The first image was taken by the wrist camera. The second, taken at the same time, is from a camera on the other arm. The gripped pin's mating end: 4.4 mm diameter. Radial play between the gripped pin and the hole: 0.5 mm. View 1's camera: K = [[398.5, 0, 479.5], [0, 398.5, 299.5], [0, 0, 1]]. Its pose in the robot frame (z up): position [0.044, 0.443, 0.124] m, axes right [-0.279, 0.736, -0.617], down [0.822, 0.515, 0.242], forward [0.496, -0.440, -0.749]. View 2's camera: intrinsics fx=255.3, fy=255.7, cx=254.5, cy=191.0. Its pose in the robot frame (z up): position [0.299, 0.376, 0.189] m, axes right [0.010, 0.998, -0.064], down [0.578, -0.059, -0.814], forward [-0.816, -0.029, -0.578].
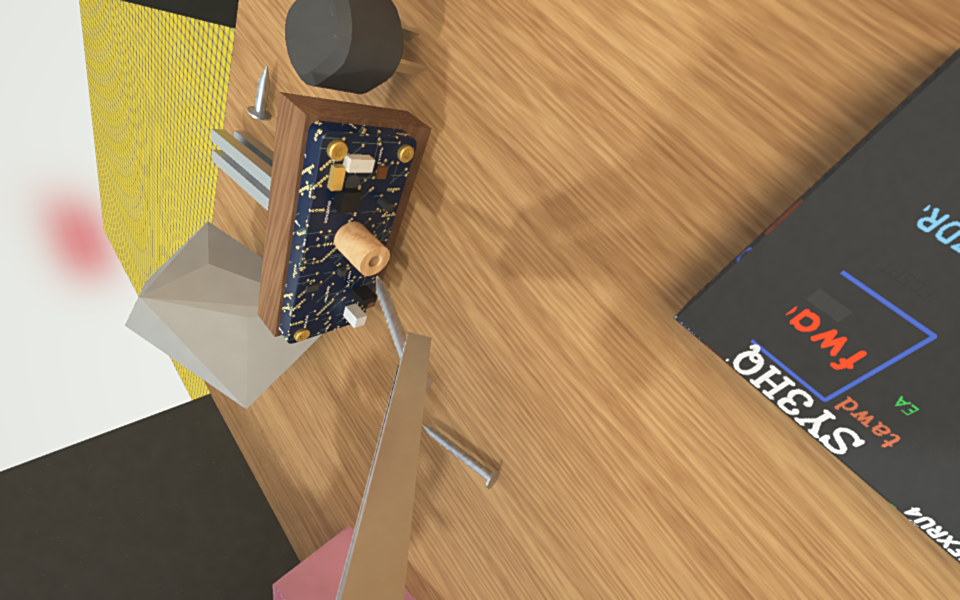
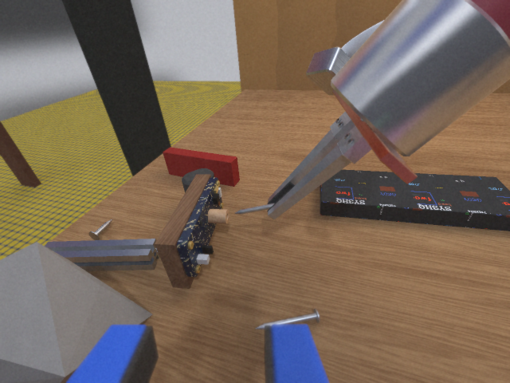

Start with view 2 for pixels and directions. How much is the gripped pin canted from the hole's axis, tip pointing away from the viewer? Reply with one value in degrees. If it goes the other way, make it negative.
17
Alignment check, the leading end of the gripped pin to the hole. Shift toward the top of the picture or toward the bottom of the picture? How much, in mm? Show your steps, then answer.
Tip at [234, 213], hole at [227, 216]
Gap along the axis ≈ 7.6 mm
Pushed straight in, it lands at [226, 212]
Its miss has a component of 3.7 px toward the top of the picture
Scale that way ≈ 1.08 px/mm
Offset = 3.7 / 1.08 = 3.4 mm
Final answer: 3.4 mm down
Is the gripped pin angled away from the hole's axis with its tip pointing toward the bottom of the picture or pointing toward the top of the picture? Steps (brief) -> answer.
Tip at [234, 213]
30 mm back along its center line: [264, 207]
If it were straight, that would be at [267, 214]
The difference has a component of 6.6 px toward the top of the picture
At about 1.13 px/mm, that's 6.6 / 1.13 = 5.8 mm
Its back end leans asin(5.8 / 30) = 11° that way, so its tip points toward the bottom of the picture
Final answer: Down
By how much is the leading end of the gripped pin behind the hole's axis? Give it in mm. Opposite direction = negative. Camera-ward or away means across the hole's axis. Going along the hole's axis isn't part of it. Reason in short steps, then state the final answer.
View 2: tip at [234, 213], hole at [227, 216]
View 1: tip at [377, 276], hole at [375, 261]
Let g be the gap along the axis, d the offset away from view 2's camera, and s the offset downward in view 2
s ≈ -3.4 mm
In view 2 it looks 6.6 mm out along the axis: 0.97 g + 0.25 d = 6.6
In view 1 it looks 3.3 mm across the axis (down is positive): -1.0 d - 0.04 s = 3.3
Solving: g = 7.6 mm, d = -3.2 mm
Final answer: -3.2
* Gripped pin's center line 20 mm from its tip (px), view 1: [392, 319]
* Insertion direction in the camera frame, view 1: [-0.69, -0.63, 0.36]
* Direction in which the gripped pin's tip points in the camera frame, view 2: [-0.89, 0.20, 0.41]
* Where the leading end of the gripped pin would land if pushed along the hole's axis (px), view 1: [364, 264]
